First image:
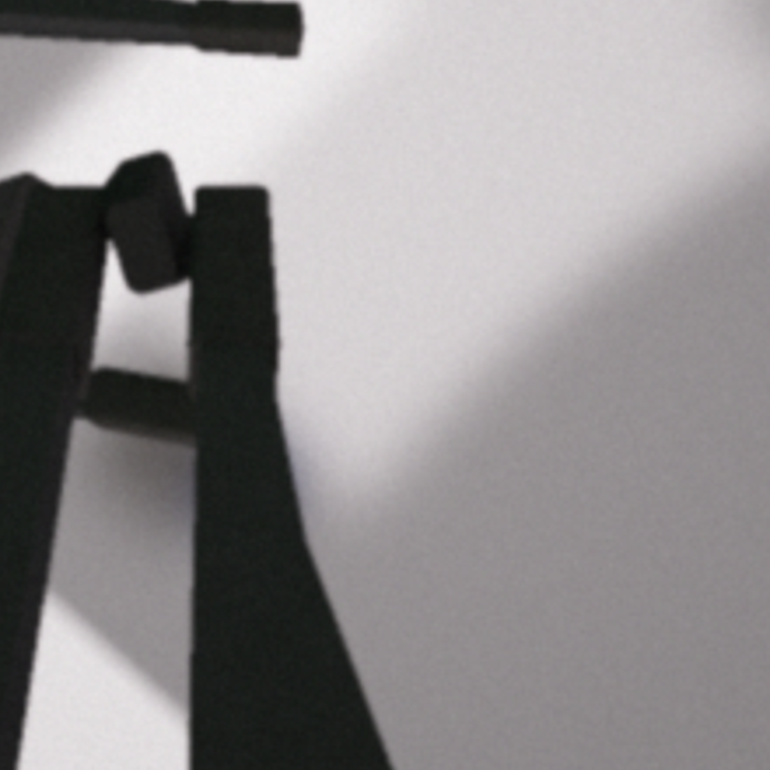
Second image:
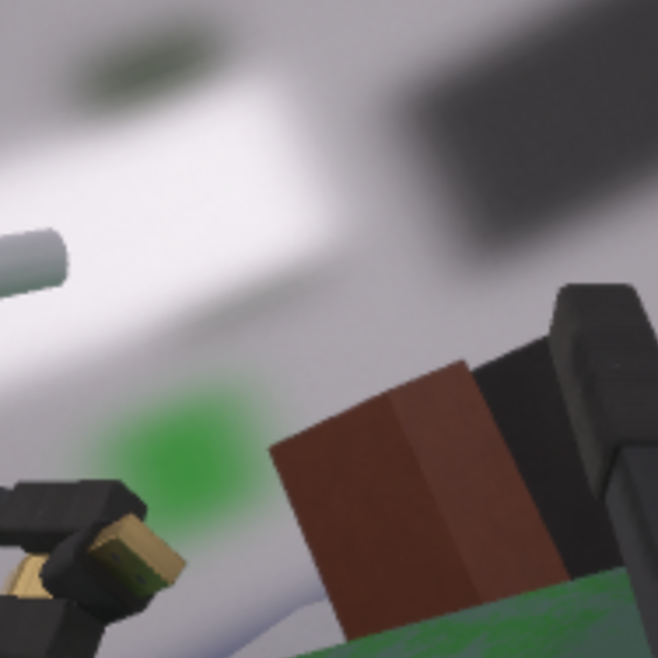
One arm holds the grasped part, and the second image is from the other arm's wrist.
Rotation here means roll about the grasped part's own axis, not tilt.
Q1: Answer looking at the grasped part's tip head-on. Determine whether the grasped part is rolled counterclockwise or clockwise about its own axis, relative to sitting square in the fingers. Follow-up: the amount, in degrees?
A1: clockwise, 16°

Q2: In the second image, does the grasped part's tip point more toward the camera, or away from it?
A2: toward

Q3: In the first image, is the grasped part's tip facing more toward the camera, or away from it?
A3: away

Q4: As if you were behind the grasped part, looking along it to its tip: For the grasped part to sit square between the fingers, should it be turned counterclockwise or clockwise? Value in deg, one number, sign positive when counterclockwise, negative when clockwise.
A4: -16

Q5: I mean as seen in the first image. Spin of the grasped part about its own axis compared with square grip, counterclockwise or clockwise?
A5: counterclockwise

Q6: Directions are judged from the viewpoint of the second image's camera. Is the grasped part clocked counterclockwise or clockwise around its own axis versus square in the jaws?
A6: clockwise
